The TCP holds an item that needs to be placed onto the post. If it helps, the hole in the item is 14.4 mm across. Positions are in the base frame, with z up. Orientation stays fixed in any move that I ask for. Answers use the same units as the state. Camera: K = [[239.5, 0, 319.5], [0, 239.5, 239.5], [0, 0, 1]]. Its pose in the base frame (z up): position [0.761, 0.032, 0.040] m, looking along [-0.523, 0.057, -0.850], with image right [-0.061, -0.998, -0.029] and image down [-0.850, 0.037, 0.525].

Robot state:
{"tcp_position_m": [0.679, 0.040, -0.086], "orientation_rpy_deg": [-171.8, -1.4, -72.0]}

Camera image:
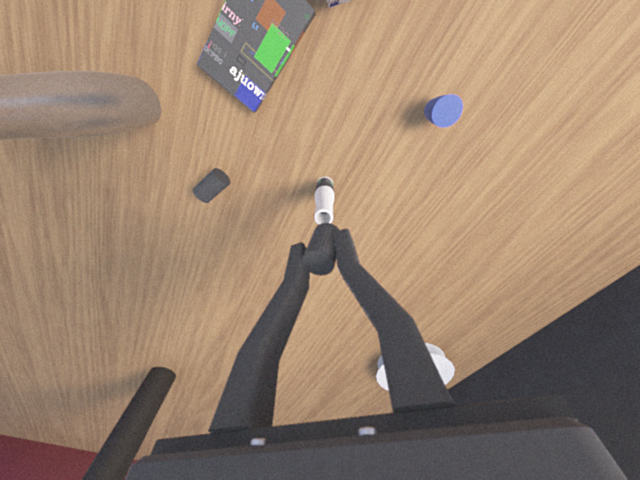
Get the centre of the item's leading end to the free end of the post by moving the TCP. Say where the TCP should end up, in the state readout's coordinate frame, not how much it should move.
[0.683, 0.043, -0.102]

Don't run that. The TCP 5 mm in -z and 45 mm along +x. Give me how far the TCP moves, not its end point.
[0.045, 0.000, -0.005]
